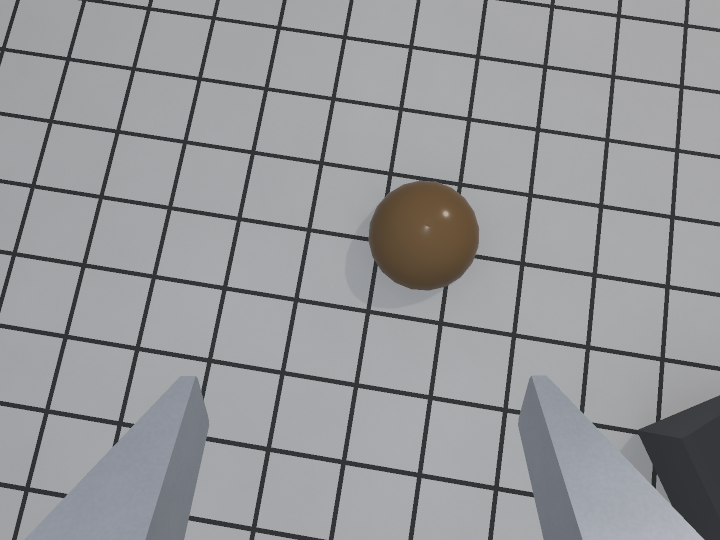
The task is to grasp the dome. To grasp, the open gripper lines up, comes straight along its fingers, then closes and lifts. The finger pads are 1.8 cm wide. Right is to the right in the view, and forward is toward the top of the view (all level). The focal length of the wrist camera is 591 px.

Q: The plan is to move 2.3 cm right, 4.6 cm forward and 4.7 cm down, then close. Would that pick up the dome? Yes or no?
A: No

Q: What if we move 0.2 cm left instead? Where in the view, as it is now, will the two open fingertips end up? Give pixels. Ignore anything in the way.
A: (196, 399) and (517, 399)

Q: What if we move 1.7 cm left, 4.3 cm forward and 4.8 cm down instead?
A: (196, 258) and (424, 258)

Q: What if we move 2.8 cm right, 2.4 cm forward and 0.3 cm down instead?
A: (325, 298) and (631, 298)

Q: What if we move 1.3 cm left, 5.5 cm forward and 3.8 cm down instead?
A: (201, 214) and (439, 213)

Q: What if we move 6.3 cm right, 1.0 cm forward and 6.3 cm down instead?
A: (438, 361) and (657, 361)

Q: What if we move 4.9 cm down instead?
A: (244, 394) and (482, 394)
